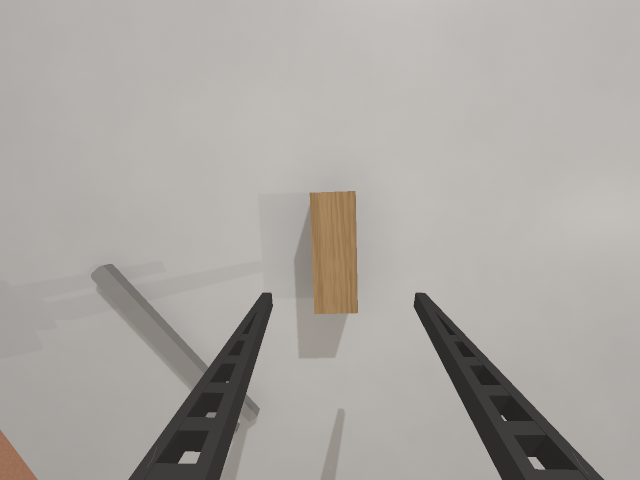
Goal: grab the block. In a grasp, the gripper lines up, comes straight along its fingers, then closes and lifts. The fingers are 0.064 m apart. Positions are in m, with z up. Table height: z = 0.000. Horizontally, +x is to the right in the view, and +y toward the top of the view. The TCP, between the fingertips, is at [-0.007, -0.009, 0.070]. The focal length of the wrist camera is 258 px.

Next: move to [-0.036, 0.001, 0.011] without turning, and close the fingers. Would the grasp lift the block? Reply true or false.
false

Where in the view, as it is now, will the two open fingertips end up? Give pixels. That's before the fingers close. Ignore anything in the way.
[247, 255] and [342, 255]
